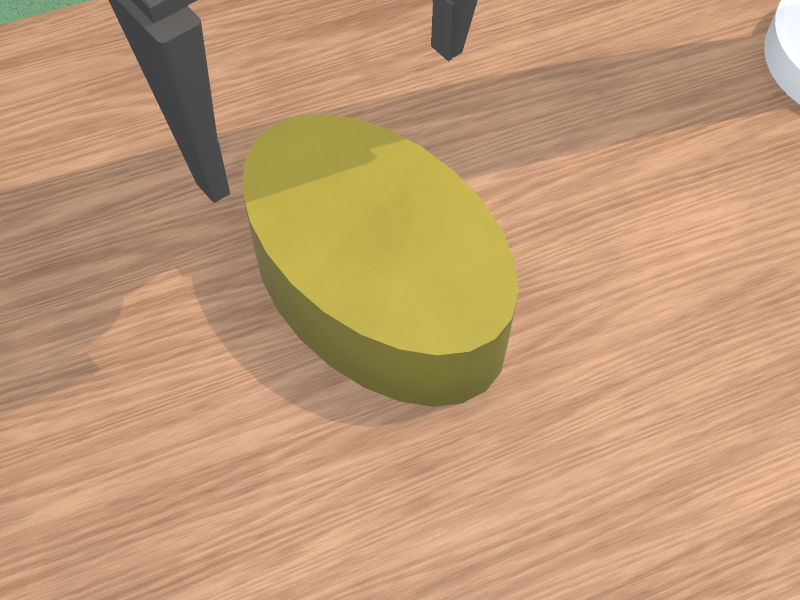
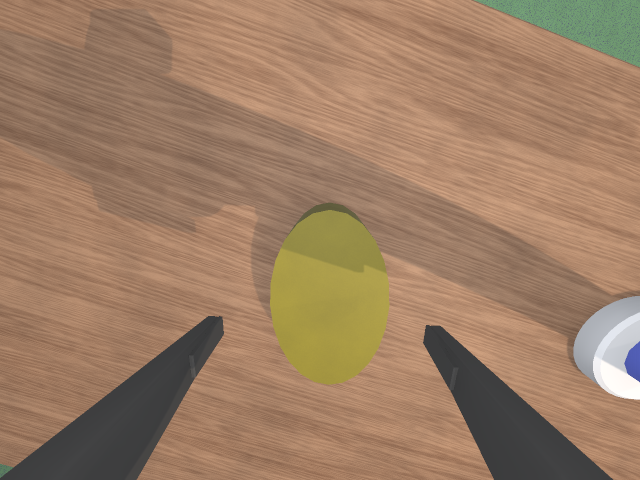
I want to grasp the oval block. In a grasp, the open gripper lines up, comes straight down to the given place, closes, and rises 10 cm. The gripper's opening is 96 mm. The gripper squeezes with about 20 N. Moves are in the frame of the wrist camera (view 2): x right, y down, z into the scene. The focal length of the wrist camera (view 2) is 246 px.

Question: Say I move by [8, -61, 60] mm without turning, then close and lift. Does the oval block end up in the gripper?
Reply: No

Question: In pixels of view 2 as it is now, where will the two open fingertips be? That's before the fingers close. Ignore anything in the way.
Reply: [267, 213] and [400, 217]

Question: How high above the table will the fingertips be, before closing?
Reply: 19 mm

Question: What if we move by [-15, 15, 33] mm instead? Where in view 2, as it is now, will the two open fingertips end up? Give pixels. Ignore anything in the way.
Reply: [220, 330] and [376, 336]

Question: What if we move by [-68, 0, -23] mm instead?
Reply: [24, 345] and [269, 356]

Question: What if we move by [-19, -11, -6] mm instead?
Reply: [175, 306] and [386, 314]

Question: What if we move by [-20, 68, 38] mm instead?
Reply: [216, 410] and [367, 418]

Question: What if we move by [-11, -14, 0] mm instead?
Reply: [201, 296] and [401, 304]

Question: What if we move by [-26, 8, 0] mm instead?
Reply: [170, 340] and [369, 349]

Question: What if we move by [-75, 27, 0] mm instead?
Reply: [69, 381] and [266, 391]
